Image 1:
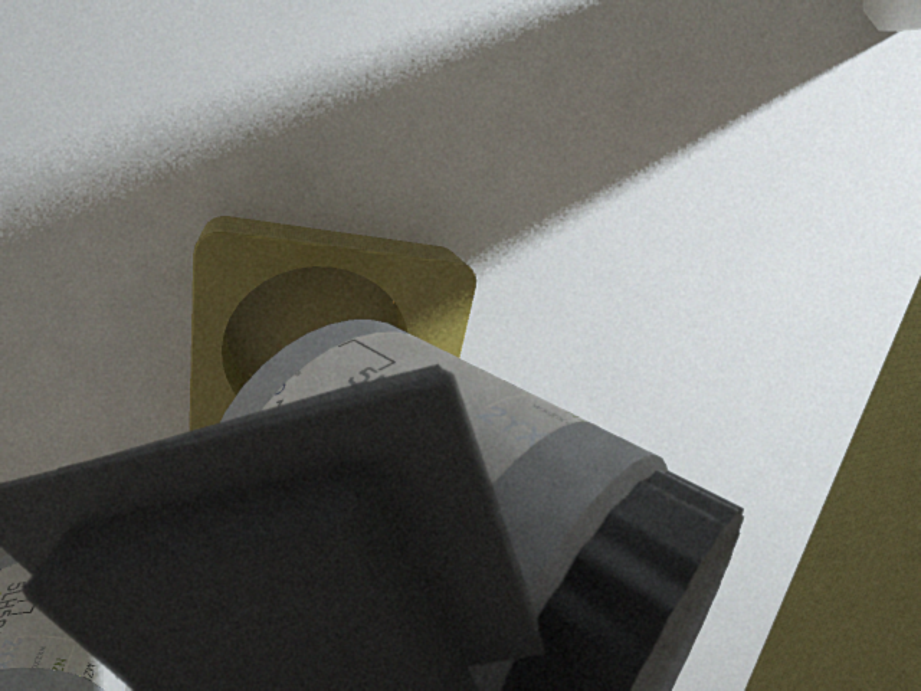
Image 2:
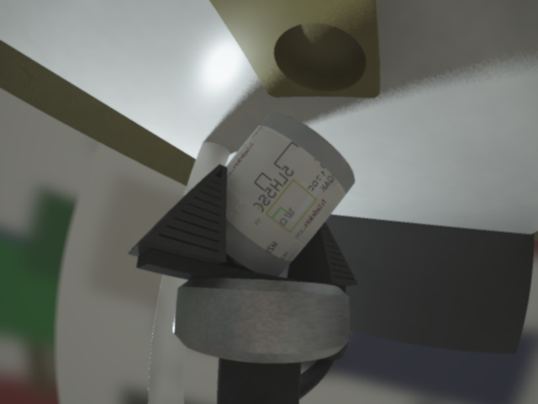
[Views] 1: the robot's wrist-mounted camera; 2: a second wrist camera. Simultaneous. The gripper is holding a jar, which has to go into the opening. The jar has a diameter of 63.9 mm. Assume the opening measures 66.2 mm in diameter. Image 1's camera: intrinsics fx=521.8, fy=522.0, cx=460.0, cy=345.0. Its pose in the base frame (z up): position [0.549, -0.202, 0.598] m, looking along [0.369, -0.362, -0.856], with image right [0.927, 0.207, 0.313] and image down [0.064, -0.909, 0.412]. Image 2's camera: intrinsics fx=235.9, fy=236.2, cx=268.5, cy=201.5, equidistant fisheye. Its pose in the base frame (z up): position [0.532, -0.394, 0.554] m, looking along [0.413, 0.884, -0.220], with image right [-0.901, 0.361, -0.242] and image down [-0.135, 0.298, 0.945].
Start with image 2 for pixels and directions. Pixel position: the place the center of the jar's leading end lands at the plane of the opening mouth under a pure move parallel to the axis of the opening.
(326,69)

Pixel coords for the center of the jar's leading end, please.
(312,147)

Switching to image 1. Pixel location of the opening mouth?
(320,354)

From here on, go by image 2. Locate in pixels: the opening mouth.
(319,61)

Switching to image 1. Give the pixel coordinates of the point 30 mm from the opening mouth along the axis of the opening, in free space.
(328,394)

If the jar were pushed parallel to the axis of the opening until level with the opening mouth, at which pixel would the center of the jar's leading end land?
(312,332)

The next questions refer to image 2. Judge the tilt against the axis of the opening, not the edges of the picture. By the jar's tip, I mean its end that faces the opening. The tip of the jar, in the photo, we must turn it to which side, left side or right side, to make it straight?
left

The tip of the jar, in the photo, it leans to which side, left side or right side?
right

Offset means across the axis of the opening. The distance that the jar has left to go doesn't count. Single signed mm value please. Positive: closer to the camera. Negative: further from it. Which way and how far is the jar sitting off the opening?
-6.8

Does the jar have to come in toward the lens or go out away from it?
in

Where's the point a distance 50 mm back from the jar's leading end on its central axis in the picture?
(258,214)

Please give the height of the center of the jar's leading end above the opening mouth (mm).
68.1 mm

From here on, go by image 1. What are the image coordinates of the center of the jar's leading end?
(331,440)

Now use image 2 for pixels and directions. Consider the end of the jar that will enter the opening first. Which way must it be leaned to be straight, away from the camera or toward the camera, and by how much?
Away from the camera, 13.3°

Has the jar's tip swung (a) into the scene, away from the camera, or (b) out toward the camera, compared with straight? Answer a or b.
b

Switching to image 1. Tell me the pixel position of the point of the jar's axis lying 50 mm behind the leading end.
(487,560)

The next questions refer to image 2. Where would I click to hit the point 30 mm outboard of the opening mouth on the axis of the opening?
(313,90)
